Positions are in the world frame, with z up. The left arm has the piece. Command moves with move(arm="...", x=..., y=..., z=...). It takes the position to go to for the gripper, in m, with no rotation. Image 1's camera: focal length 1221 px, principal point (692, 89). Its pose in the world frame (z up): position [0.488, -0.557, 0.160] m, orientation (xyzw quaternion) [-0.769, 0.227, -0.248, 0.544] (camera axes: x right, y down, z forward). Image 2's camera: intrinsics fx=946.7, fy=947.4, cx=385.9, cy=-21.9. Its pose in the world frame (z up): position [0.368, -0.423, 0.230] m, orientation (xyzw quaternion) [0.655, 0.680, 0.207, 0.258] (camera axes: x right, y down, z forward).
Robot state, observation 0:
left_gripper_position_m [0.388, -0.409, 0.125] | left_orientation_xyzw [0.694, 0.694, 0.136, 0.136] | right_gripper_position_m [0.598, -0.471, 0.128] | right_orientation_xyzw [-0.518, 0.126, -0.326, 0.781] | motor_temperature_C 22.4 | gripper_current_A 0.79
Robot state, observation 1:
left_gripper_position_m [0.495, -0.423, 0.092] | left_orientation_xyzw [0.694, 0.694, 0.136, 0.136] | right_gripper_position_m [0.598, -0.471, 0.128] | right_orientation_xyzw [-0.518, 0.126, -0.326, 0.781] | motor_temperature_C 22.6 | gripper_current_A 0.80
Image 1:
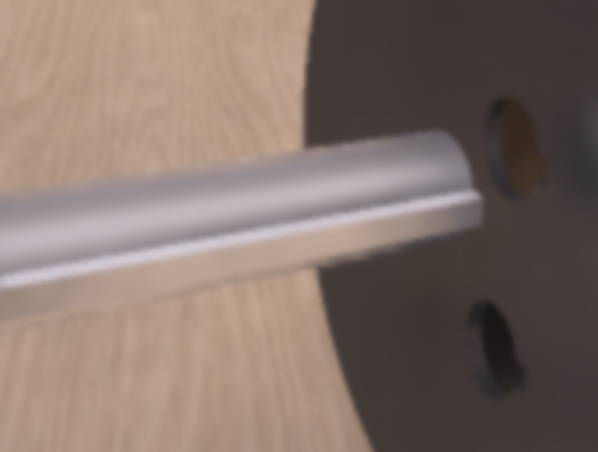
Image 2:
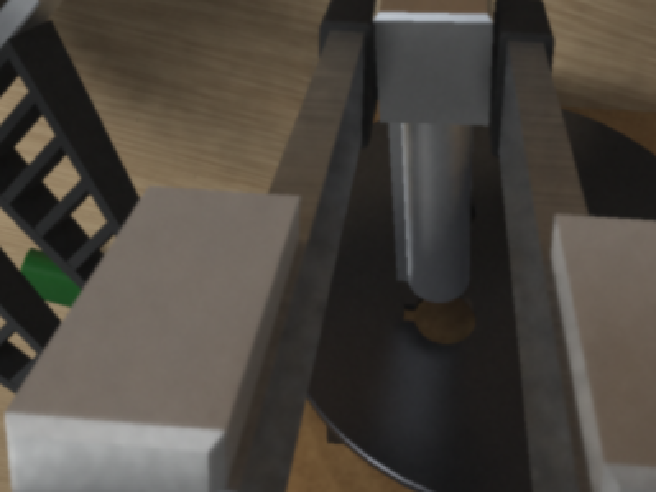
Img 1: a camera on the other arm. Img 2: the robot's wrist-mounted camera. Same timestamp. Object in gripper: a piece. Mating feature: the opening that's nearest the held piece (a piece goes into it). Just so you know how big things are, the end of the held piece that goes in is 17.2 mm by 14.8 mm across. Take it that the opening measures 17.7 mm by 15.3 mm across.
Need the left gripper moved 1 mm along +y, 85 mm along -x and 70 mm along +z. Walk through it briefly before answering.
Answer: Now at [0.495, -0.423, 0.092]
Move by [-0.085, 0.001, 0.070]
x: 0.495 - 0.085 = 0.410
y: -0.423 + 0.001 = -0.422
z: 0.092 + 0.070 = 0.162
So: move(arm="left", x=0.410, y=-0.422, z=0.162)
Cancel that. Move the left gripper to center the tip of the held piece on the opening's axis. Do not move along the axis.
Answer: move(arm="left", x=0.495, y=-0.421, z=0.095)
